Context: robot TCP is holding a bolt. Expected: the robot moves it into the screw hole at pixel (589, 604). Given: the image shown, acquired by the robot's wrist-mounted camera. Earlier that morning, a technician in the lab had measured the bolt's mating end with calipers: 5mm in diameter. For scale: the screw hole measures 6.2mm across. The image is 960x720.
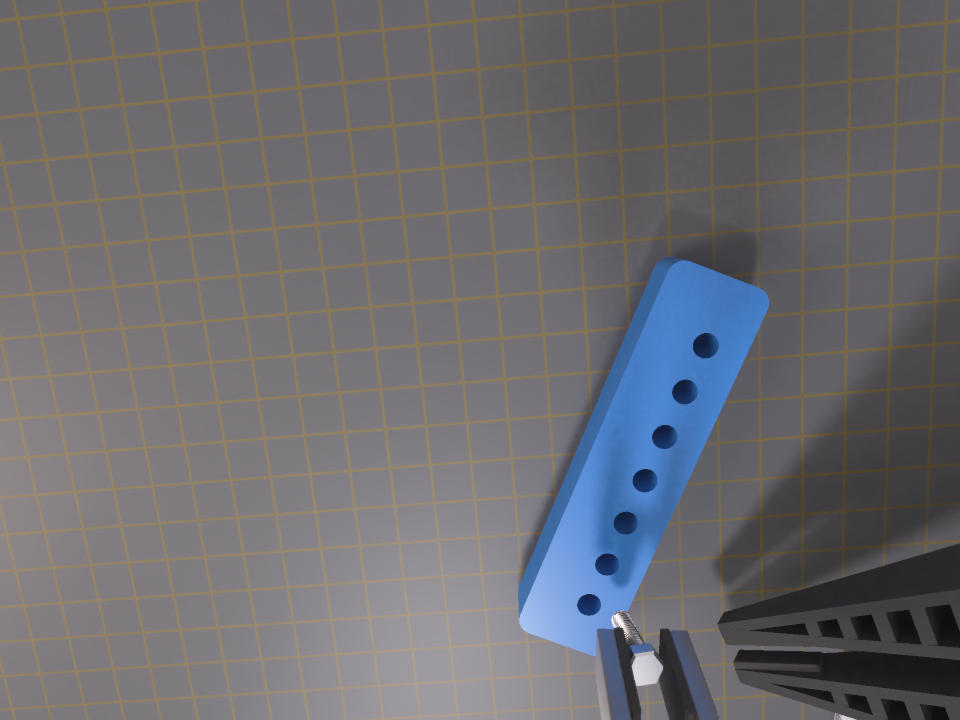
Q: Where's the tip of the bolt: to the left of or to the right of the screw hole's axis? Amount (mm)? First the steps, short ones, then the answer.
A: Tip at (621, 618), screw hole at (589, 604)
Gap along the axis ≈ 8.2 mm
Pushed straight in, it lands at (615, 601)
Its miss has a component of 26.8 px right
Scale that way ≈ 3.87 px/mm
Offset = 26.8 / 3.87 = 6.9 mm
Answer: 6.9 mm right
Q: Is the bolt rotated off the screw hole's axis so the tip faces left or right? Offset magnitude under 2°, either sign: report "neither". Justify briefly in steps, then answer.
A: Tip at (621, 618)
20 mm back along its center line: (644, 665)
If it were straight, that would be at (636, 669)
The difference has a component of 8.5 px right
At about 4.57 px/mm, that's 8.5 / 4.57 = 1.9 mm
Its rear end leans asin(1.9 / 20) = 5° that way, so its tip points left
Answer: Left
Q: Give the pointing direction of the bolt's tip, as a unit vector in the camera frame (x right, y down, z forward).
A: [-0.06, -0.16, 0.99]
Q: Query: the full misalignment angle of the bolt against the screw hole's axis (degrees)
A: 5
